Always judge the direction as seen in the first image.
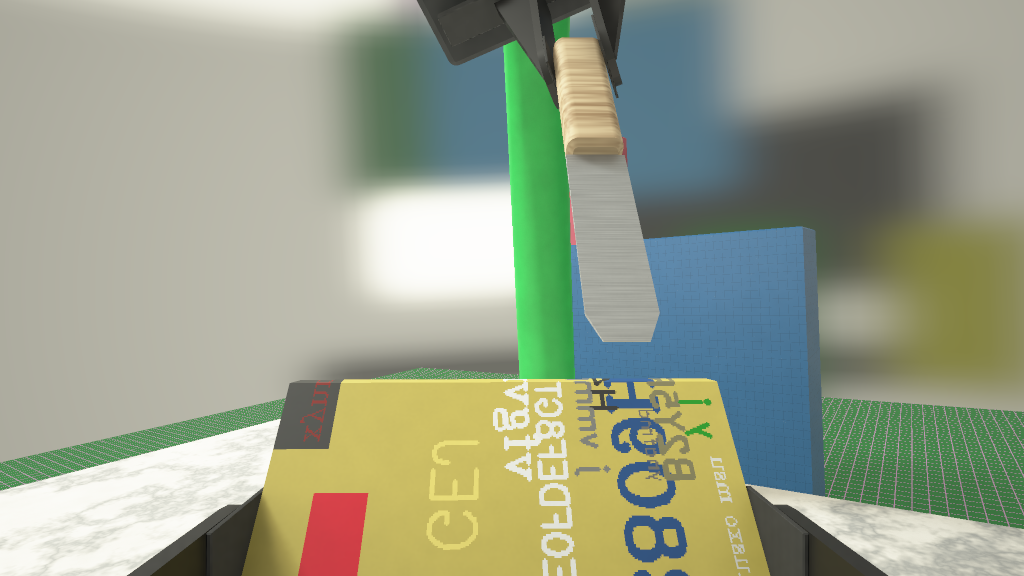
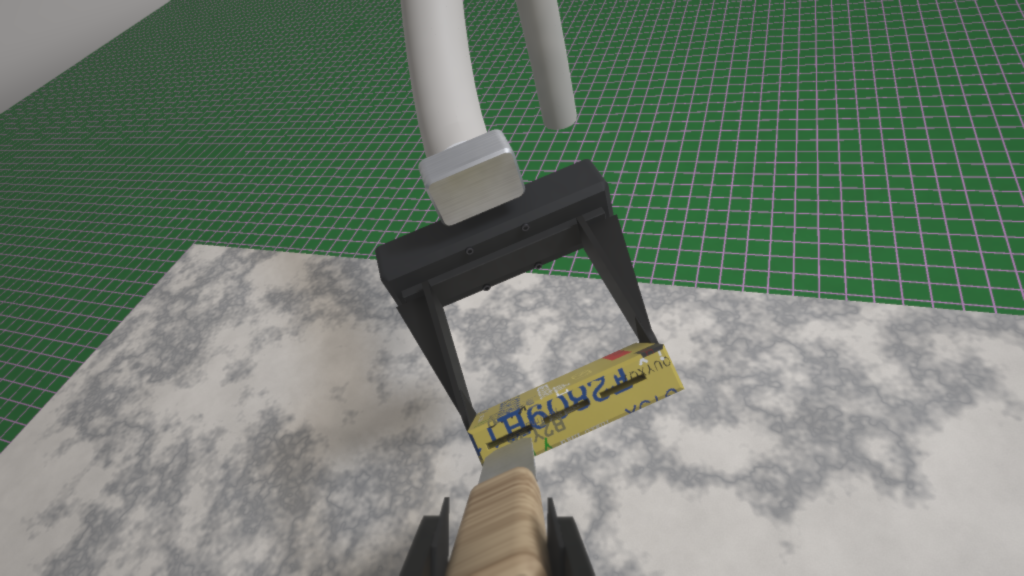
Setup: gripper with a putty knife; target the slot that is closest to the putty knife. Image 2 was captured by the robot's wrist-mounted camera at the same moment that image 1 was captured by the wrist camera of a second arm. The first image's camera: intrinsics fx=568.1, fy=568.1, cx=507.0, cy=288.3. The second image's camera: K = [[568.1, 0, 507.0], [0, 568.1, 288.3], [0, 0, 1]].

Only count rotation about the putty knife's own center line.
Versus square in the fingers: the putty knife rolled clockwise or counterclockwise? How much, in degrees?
24° clockwise
